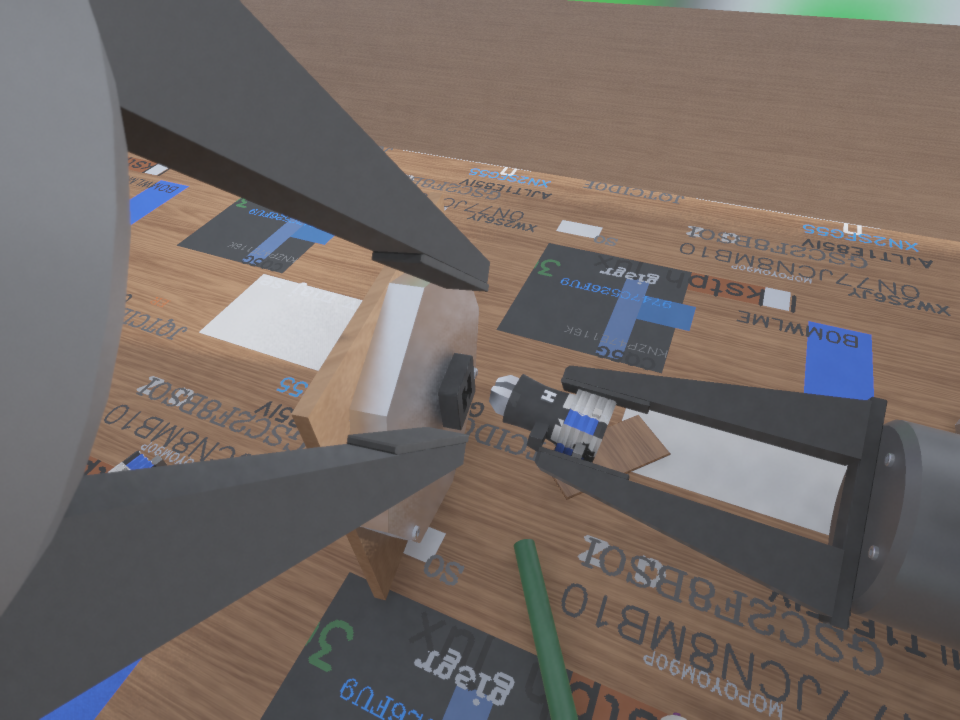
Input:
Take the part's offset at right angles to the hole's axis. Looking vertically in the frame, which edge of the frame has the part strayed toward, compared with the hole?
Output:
The top edge
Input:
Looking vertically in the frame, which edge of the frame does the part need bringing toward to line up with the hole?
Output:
The bottom edge
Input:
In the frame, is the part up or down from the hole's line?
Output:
It's up from the line in the frame.
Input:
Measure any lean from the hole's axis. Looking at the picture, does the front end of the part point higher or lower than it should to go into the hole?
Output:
higher
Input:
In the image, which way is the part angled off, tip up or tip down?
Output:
Tip up
